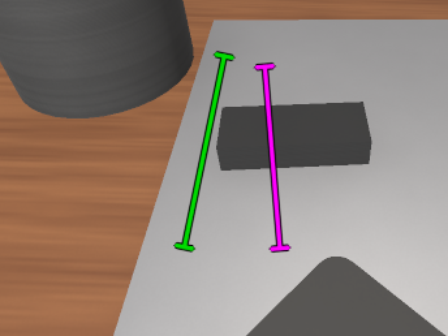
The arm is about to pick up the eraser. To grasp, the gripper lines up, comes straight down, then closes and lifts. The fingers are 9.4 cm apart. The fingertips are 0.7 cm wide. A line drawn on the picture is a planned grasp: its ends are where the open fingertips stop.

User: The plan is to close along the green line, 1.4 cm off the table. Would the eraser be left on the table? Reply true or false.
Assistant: true
